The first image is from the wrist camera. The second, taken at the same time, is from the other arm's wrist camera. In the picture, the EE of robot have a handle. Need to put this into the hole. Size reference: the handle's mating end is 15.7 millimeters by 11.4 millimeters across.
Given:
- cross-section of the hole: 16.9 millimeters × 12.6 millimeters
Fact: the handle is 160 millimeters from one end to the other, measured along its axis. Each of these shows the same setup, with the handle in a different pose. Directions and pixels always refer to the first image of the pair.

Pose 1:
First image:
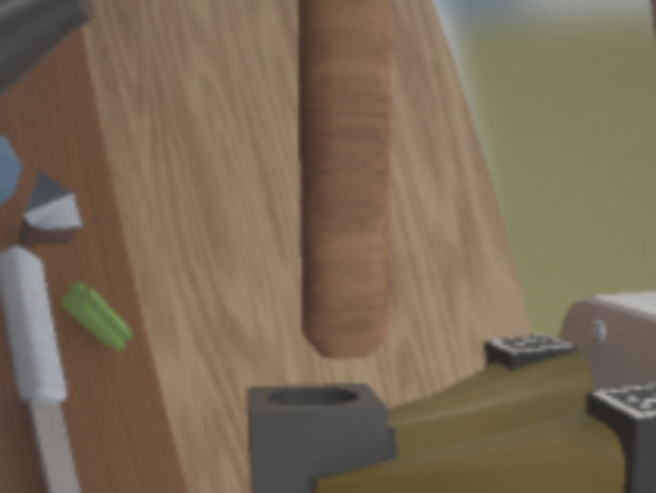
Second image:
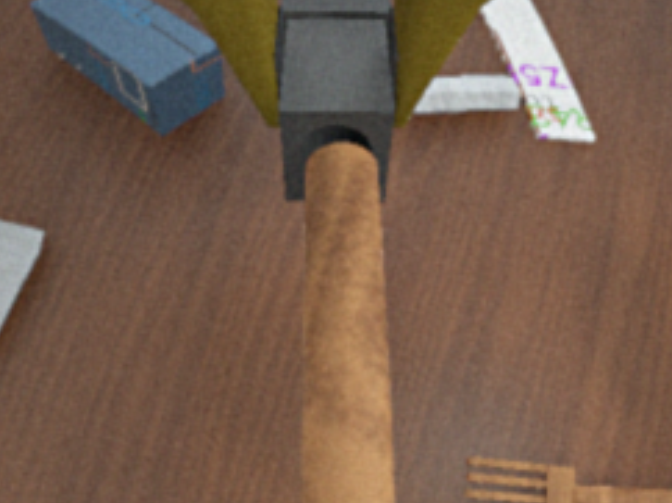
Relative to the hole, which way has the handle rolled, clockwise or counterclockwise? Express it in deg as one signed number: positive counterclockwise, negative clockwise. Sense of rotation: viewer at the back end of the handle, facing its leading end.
2
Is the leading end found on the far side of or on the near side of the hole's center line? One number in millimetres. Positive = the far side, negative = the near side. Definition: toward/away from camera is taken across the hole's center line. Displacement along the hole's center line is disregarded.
0.1
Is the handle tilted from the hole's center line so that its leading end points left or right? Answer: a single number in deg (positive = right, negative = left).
1

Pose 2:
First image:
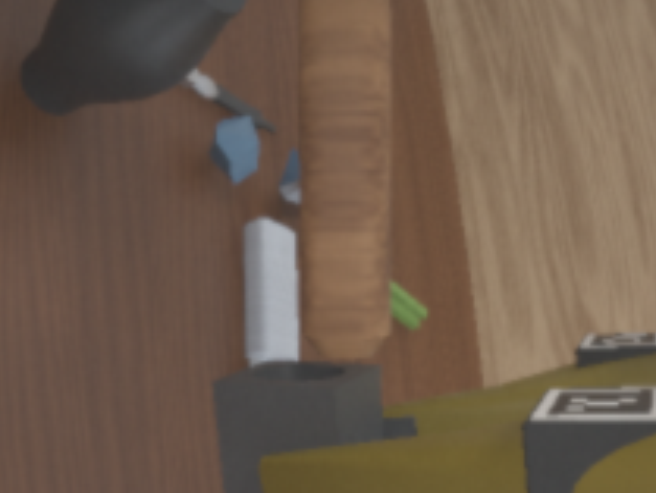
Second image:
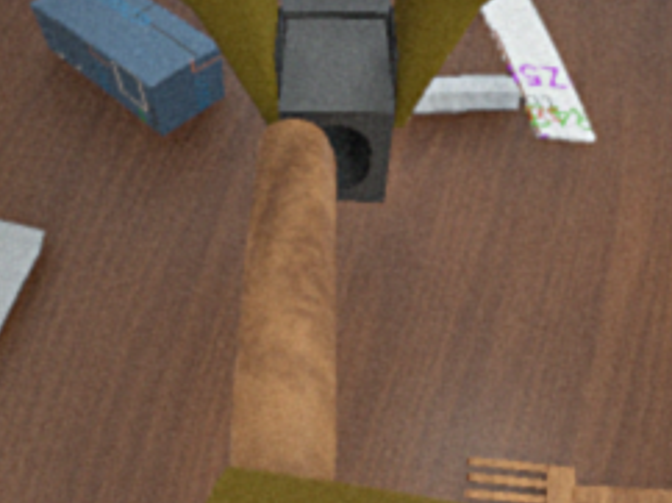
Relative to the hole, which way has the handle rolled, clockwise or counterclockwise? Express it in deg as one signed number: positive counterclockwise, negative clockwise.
18
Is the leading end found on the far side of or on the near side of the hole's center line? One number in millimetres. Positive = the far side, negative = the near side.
2.8
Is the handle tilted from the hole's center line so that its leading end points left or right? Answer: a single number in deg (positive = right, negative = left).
-2

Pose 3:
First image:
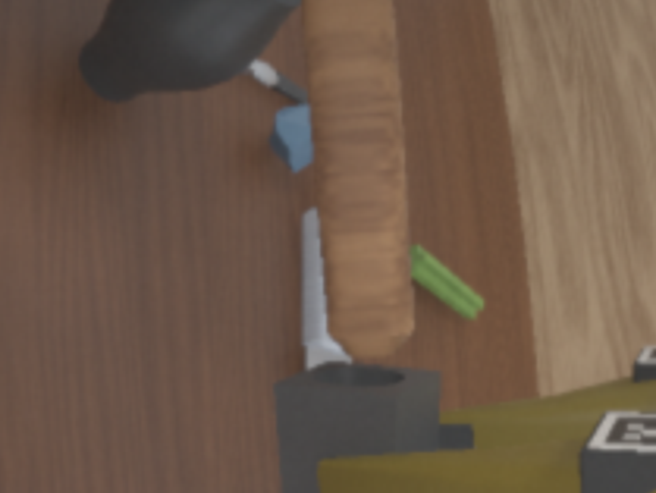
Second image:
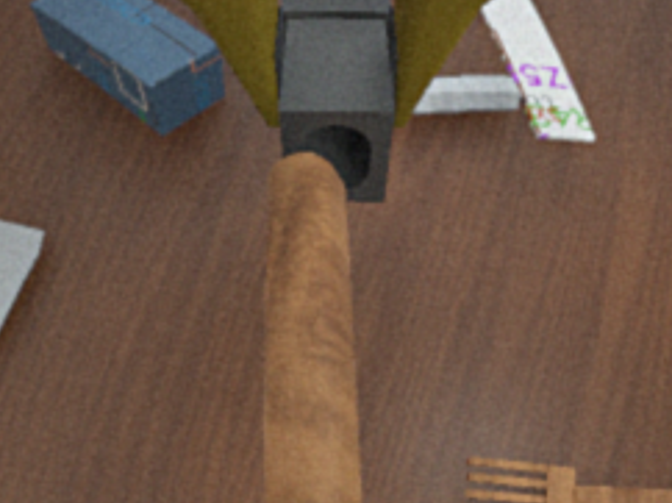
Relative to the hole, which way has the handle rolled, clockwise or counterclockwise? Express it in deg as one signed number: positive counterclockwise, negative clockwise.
24
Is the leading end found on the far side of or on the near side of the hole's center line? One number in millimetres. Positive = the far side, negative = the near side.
4.4
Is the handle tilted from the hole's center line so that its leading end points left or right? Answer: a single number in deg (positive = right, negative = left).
2

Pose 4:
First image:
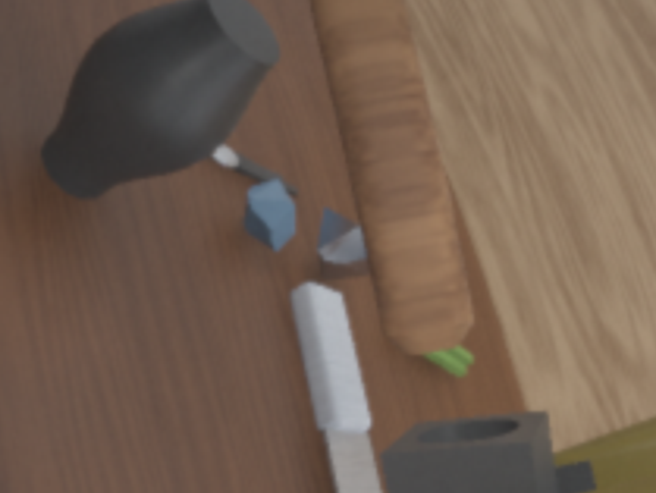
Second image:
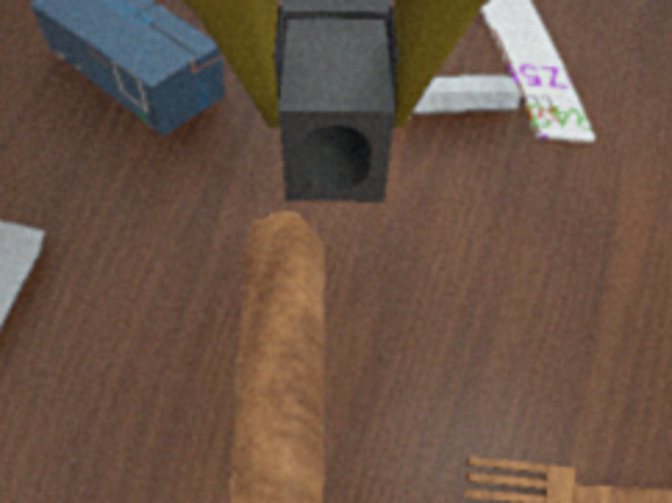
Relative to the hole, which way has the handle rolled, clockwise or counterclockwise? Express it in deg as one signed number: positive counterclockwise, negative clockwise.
23
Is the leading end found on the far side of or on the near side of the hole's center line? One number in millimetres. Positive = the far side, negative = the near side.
9.8
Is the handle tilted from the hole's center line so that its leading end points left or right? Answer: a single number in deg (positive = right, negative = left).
0
